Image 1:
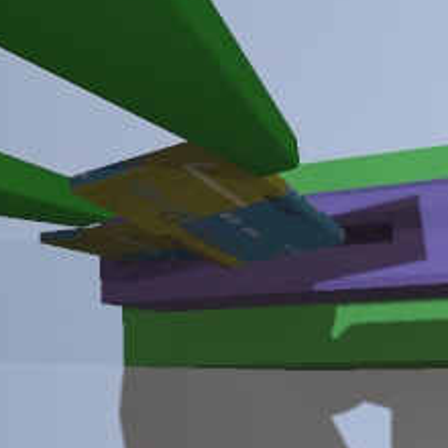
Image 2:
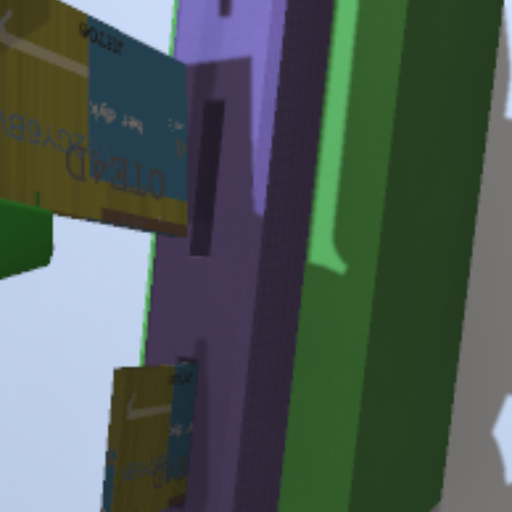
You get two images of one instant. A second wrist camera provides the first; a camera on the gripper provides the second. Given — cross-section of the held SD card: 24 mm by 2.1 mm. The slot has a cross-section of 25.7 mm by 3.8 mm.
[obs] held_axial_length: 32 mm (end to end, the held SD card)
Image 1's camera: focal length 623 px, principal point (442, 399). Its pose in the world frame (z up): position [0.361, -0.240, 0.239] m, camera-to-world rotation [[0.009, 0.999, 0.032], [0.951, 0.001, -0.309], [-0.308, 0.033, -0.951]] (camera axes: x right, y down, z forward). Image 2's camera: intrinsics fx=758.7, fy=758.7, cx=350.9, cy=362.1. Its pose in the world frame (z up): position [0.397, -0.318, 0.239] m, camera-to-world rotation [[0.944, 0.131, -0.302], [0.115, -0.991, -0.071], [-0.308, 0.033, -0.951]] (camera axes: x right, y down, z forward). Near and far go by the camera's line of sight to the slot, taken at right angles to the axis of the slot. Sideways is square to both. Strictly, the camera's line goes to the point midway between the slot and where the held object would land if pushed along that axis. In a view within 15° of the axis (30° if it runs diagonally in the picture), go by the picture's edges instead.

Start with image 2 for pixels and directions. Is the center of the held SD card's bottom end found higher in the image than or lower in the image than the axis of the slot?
Higher
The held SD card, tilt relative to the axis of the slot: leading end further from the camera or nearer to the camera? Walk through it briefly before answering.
If it were straight, the held SD card would be seen about 33° from end-on
It's seen about 42° from end-on
Its tail end leans 42 - 33 = 9° further from the camera, so its leading end points nearer to the camera
Answer: Nearer
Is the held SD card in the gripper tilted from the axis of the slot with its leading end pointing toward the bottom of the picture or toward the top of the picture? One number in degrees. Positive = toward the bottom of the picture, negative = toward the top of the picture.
-3
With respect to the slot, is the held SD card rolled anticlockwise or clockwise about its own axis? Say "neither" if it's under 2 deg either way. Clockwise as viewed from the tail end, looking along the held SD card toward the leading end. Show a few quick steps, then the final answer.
Across its leading end, its midline runs from (181, 66) to (182, 237)
Matched to the slot, that would run from (190, 64) to (174, 237)
So it's rolled about 7° anticlockwise
Answer: Anticlockwise
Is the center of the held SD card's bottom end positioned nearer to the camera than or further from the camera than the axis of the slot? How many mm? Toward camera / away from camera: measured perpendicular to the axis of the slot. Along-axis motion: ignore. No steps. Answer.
6.2 mm nearer
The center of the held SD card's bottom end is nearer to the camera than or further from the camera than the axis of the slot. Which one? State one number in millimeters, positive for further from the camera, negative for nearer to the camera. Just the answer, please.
-6.2
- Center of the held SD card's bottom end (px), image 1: (283, 250)
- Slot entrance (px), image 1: (332, 236)
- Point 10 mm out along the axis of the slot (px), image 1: (306, 224)
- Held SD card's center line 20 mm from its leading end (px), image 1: (206, 202)
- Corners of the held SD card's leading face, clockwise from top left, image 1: (225, 258), (345, 230), (346, 242), (225, 269)
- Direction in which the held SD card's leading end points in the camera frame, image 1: [0.32, 0.13, 0.94]
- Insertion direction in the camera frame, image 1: [0.31, -0.03, 0.95]
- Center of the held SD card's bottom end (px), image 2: (182, 152)
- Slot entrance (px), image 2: (205, 179)
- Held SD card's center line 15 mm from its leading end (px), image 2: (102, 124)
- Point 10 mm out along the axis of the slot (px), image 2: (173, 166)
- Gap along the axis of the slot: 18.8 mm
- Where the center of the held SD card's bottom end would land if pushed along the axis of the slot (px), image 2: (241, 178)
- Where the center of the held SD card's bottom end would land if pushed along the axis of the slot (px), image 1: (334, 269)
